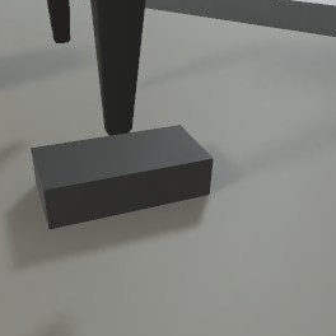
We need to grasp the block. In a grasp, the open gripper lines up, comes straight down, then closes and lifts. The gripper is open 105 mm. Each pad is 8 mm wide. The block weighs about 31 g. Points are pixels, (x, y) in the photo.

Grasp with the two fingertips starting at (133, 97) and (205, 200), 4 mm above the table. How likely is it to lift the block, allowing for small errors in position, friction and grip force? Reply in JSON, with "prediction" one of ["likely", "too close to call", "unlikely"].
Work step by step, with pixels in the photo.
Way in: clear.
The fingers overlap it by 13 mm from their tips.
They meet a corner or a slope.
That's too steep for friction to hold.
Answer: {"prediction": "unlikely"}
